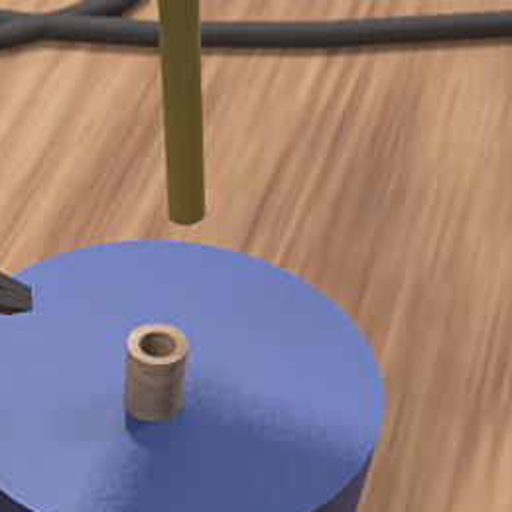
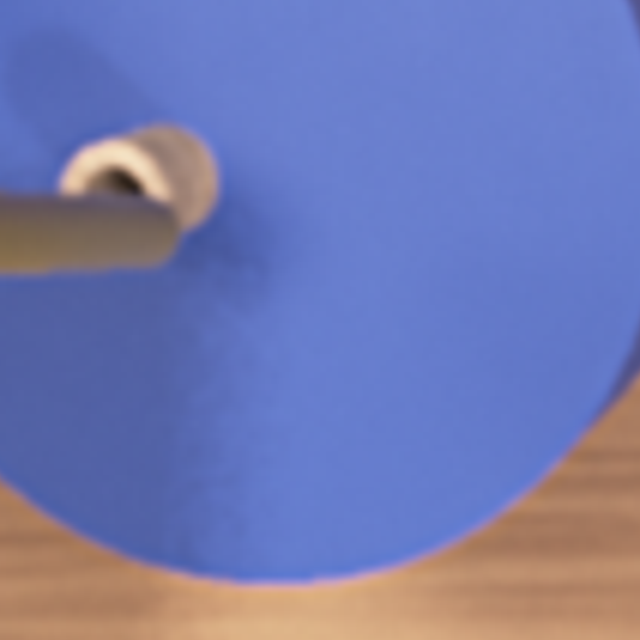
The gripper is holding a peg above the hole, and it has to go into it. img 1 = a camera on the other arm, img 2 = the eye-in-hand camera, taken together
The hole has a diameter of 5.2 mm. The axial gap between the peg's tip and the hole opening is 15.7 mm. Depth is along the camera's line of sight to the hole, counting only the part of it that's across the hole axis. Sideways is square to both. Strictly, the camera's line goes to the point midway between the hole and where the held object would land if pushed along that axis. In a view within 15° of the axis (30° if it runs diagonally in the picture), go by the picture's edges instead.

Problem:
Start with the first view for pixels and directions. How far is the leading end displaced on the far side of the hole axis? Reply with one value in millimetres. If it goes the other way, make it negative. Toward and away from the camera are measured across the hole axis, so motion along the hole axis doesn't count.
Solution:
8.1

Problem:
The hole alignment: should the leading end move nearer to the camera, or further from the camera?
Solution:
nearer

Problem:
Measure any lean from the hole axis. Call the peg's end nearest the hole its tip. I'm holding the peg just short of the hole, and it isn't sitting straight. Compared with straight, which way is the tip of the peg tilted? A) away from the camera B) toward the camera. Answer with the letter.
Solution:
B

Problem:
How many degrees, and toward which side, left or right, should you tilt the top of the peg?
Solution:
7 degrees, right

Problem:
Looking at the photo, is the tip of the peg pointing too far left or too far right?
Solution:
It's pointing too far right.
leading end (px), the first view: (186, 217)
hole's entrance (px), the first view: (157, 343)
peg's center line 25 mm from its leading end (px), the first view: (180, 35)
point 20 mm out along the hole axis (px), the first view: (169, 227)
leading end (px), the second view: (147, 231)
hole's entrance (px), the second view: (114, 200)
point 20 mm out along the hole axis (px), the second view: (9, 243)
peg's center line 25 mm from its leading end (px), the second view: (25, 232)
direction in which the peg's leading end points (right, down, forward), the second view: [0.41, 0.02, 0.91]
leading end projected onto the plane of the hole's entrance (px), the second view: (221, 197)
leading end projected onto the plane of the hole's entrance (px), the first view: (177, 307)

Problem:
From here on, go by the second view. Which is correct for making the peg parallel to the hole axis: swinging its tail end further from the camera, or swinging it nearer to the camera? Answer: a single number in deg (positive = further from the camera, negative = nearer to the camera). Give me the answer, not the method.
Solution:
6

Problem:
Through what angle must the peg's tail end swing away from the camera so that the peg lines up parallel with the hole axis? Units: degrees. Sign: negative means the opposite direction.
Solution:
6
